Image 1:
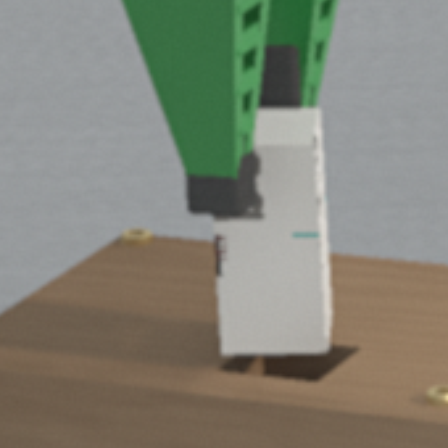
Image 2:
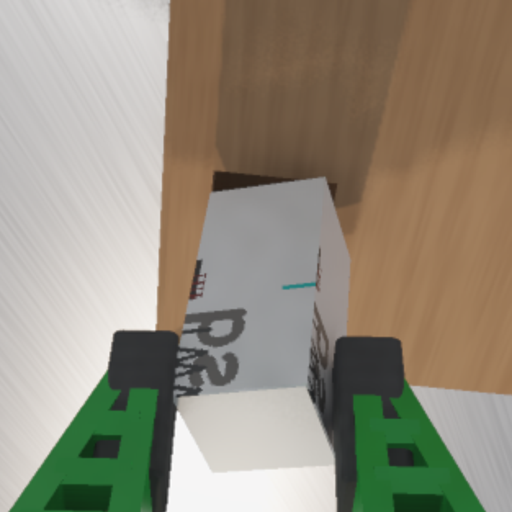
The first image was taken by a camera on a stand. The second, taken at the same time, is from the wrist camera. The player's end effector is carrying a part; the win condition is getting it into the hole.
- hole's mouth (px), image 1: (288, 359)
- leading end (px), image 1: (277, 334)
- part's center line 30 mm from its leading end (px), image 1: (265, 150)
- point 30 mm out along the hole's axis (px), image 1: (278, 171)
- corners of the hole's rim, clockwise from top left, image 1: (214, 370), (261, 336), (362, 347), (317, 382)
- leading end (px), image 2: (282, 225)
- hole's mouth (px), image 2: (269, 221)
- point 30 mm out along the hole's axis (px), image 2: (259, 392)
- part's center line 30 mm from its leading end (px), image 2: (259, 404)
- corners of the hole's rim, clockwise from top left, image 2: (213, 170), (337, 183), (320, 269), (205, 257)
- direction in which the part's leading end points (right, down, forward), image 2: [0.10, -0.70, 0.71]
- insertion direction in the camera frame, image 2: [0.04, -0.69, 0.72]
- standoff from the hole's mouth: 3.1 mm
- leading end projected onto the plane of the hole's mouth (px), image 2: (282, 210)
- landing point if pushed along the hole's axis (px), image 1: (278, 354)

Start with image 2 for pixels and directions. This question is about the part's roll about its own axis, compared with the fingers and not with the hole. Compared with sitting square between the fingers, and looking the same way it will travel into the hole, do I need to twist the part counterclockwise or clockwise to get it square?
clockwise

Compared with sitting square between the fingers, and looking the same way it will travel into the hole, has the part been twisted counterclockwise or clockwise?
counterclockwise

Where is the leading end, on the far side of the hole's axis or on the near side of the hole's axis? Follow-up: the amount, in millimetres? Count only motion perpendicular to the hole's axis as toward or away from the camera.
near side, 2.4 mm

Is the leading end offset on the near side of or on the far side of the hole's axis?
near side

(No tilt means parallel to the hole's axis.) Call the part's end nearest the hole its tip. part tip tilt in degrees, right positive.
3

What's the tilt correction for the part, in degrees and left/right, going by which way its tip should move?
3° left

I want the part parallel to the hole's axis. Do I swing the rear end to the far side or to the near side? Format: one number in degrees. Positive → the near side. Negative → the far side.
+1

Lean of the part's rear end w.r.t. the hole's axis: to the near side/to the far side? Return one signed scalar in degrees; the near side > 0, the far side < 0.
-1

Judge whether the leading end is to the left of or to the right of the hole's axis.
right

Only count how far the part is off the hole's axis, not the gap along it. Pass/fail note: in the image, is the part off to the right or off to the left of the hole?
Off to the right

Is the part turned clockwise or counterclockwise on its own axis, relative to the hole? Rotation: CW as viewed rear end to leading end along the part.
counterclockwise

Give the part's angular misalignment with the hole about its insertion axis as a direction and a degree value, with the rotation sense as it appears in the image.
anticlockwise 21 deg

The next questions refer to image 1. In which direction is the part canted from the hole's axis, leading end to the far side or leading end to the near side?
far side

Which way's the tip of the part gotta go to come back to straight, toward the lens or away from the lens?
Toward
